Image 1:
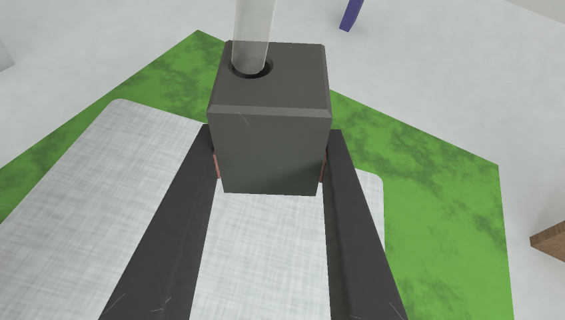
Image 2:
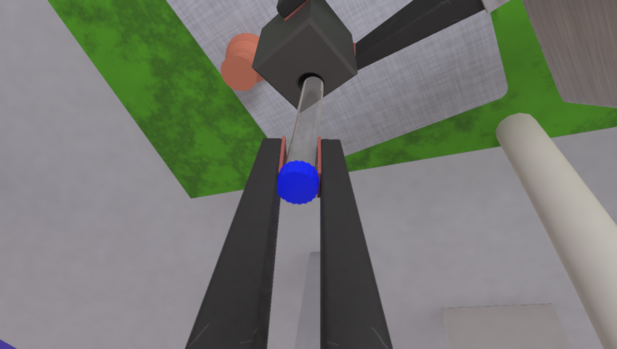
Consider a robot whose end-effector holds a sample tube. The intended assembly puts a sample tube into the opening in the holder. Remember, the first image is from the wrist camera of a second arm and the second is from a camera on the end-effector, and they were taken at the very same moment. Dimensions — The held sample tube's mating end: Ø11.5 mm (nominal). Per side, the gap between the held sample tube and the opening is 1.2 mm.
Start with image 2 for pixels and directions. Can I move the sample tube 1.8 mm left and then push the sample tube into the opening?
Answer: No. Tilt the sample tube's tail end 3 degrees right and 11 degrees farther from the camera, pivoting on its leading end. Then make that move, and slide it straight in.
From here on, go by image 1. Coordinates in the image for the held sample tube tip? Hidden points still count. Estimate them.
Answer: (247, 64)
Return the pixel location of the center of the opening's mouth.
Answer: (250, 64)
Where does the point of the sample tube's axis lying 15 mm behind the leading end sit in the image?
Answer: (252, 26)
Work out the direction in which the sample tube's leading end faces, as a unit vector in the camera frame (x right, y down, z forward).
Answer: [-0.21, 0.55, 0.81]
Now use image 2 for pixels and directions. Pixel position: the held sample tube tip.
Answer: (313, 86)
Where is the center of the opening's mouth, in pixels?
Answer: (310, 85)
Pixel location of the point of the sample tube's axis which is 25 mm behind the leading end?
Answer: (310, 105)
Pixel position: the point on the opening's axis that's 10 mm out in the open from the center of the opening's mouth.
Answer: (309, 95)
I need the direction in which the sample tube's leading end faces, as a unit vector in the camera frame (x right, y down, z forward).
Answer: [0.07, -0.59, 0.81]
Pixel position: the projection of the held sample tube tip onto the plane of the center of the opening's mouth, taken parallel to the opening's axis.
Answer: (313, 84)
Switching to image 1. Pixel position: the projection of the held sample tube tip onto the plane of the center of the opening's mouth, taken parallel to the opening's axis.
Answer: (247, 67)
